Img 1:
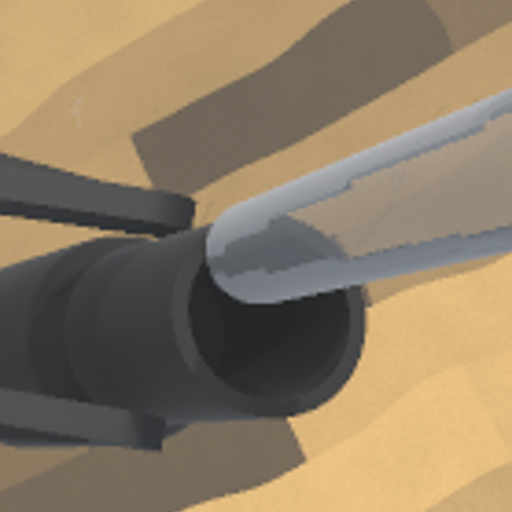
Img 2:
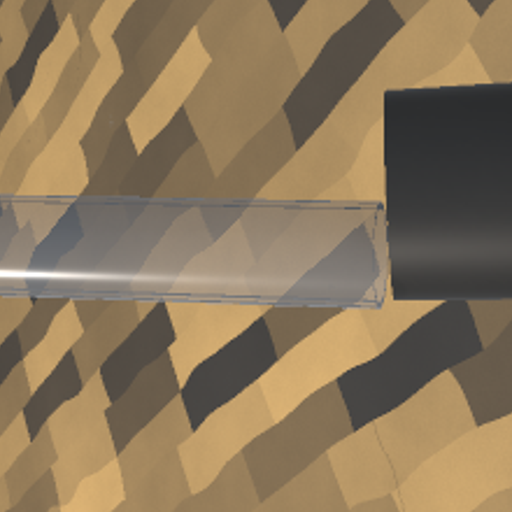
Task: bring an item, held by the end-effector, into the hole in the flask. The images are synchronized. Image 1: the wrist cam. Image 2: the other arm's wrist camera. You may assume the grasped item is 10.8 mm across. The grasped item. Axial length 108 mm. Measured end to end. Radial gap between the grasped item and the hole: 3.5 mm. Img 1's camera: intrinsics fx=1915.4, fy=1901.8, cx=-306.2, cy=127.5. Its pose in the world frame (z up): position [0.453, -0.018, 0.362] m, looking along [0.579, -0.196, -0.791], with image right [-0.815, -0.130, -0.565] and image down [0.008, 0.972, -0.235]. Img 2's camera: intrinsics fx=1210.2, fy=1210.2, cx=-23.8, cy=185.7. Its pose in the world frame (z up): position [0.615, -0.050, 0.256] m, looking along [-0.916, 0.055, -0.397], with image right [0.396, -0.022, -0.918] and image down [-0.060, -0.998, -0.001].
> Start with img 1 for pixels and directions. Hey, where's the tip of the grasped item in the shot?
(257,252)
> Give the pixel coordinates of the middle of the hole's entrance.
(269,314)
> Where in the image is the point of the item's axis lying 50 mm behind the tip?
(434,196)
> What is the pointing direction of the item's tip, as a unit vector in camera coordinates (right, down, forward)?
[0.02, 0.15, 0.99]
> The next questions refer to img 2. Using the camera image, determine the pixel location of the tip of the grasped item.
(379,255)
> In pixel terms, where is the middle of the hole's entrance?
(389,195)
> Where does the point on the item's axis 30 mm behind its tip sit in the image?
(81,247)
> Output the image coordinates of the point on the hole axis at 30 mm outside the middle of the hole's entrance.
(103,205)
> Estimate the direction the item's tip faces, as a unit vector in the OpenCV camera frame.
[0.98, 0.02, -0.19]
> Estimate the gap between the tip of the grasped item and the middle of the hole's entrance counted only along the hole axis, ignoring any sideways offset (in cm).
0.11 cm
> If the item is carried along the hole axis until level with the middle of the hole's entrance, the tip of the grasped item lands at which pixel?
(391,254)
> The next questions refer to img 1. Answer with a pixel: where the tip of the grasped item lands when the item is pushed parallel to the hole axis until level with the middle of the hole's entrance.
(253,253)
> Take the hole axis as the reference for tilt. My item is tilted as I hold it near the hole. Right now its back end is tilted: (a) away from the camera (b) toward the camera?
b
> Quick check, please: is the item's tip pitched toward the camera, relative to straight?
No
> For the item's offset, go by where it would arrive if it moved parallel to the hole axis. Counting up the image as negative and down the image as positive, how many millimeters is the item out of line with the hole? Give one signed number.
-6.5 mm
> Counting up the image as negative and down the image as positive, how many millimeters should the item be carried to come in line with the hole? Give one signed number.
+6.5 mm
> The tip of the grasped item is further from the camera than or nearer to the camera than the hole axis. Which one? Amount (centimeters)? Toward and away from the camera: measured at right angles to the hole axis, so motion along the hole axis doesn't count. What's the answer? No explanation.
nearer, 0.01 cm
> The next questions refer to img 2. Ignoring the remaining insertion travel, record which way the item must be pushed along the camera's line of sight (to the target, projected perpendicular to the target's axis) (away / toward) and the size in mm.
Away, 2.4 mm
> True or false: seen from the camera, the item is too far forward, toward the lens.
True
